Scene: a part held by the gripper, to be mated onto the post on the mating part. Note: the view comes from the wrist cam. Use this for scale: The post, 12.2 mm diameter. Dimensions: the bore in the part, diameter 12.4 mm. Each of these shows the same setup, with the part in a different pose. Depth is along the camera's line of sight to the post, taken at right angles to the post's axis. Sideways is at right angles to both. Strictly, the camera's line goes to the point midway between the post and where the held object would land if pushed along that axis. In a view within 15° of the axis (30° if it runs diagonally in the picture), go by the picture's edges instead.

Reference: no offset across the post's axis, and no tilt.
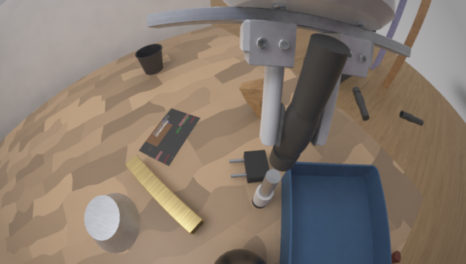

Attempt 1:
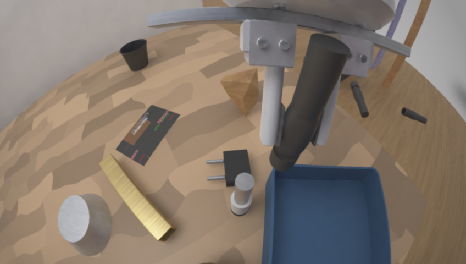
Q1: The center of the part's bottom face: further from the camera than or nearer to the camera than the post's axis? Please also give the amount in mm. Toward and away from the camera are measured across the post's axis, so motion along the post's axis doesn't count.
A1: further, 20.7 mm
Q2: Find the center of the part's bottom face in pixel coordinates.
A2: (281, 159)
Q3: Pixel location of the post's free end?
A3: (244, 181)

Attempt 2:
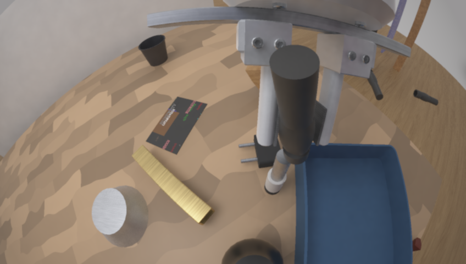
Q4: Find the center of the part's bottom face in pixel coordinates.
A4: (296, 152)
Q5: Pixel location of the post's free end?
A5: (284, 156)

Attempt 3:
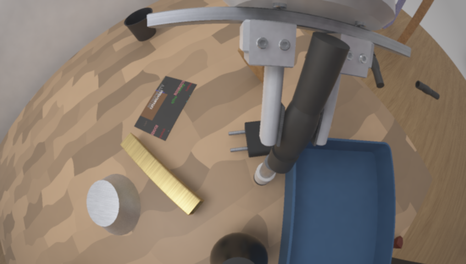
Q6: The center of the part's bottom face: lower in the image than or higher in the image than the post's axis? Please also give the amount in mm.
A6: lower, 1.8 mm
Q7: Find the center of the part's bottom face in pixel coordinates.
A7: (280, 162)
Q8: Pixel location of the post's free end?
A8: (273, 161)

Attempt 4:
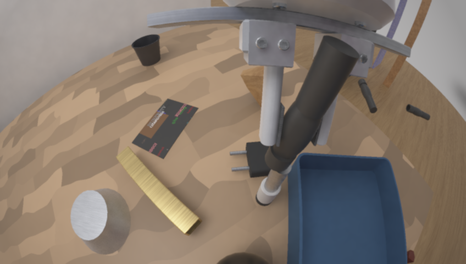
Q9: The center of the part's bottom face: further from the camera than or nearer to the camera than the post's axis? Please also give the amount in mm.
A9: further, 0.4 mm
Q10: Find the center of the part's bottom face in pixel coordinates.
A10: (277, 159)
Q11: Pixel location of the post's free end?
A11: (282, 165)

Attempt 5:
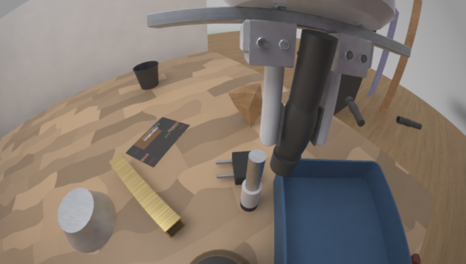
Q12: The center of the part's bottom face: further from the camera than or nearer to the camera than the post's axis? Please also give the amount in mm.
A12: nearer, 6.8 mm
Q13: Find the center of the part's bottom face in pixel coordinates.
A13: (282, 165)
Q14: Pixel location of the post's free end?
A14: (257, 155)

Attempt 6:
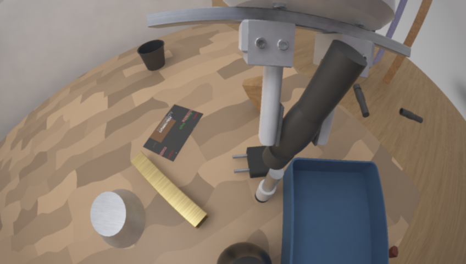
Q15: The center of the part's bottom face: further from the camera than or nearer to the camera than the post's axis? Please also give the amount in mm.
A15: nearer, 6.8 mm
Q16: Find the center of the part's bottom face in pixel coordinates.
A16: (274, 157)
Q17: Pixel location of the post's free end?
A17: (276, 172)

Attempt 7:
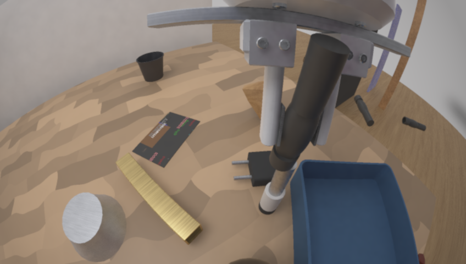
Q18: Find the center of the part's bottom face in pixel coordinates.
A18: (281, 159)
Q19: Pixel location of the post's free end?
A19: (288, 162)
